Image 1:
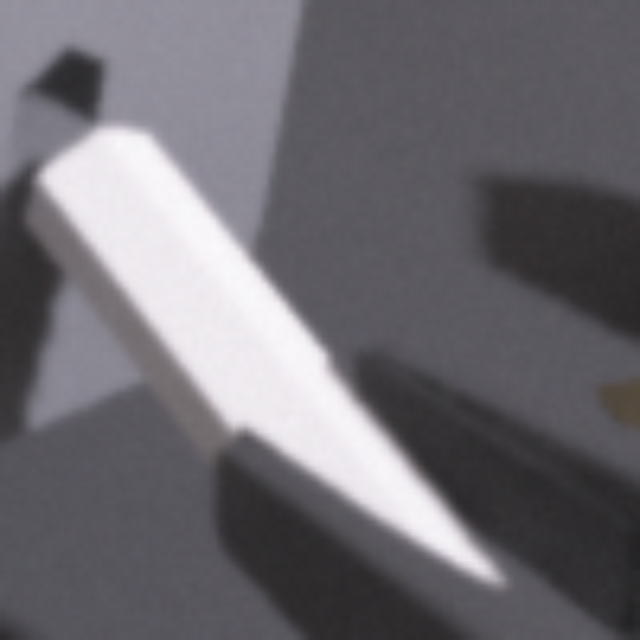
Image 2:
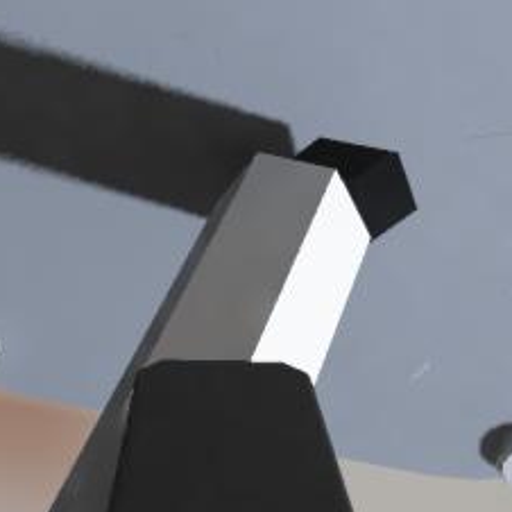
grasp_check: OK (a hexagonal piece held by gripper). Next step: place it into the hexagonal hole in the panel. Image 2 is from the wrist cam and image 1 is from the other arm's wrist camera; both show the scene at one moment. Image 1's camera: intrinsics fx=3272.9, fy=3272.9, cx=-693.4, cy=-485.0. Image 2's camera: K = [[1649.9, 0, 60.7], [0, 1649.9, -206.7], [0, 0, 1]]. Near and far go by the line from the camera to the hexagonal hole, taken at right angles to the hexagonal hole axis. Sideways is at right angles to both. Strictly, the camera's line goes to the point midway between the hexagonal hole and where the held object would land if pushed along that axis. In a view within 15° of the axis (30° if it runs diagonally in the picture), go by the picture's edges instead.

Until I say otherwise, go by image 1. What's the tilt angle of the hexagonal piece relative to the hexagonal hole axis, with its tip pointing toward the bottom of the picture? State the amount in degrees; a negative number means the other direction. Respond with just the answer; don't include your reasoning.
-18.7
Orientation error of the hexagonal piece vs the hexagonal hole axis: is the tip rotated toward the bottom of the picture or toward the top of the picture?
Up
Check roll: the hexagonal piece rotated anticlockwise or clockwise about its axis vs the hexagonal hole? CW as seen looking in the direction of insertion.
Anticlockwise
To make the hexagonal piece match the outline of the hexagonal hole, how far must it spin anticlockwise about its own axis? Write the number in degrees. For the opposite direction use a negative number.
-11.8
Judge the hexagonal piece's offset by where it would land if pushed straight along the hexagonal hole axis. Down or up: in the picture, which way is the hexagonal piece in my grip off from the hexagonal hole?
down
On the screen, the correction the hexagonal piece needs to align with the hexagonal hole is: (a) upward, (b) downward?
(a) upward
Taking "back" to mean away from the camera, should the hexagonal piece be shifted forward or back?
forward
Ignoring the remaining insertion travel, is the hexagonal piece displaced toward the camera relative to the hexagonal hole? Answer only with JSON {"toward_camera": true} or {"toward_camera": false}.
{"toward_camera": false}
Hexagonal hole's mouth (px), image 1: (57, 111)
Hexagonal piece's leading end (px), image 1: (81, 172)
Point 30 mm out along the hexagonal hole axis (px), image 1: (394, 319)
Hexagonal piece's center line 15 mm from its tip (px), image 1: (206, 332)
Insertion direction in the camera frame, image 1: [-0.57, -0.32, 0.75]
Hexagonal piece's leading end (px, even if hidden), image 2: (294, 215)
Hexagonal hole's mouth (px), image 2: (341, 194)
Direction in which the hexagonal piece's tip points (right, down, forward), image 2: [0.37, -0.32, 0.87]
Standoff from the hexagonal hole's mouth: 3 mm
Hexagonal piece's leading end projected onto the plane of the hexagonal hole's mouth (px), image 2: (293, 183)
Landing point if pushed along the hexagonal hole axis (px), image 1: (49, 152)
